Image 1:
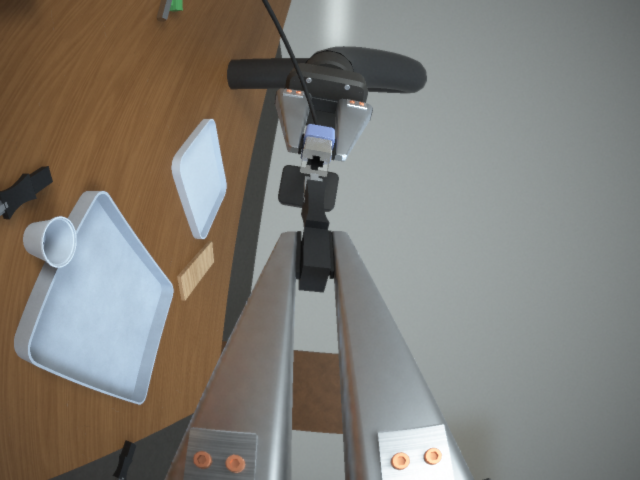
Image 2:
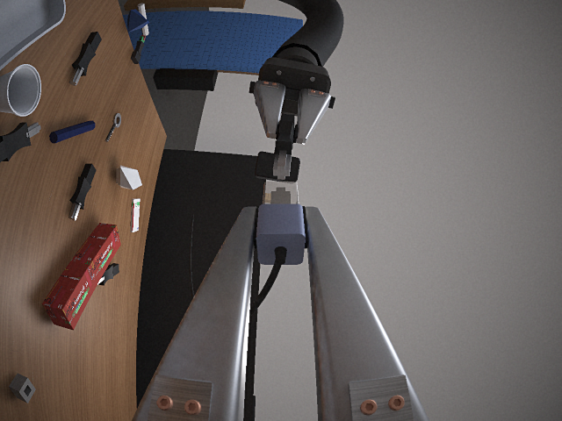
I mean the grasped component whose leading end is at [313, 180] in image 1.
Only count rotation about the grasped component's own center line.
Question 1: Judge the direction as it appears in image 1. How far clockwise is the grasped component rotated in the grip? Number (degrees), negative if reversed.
10
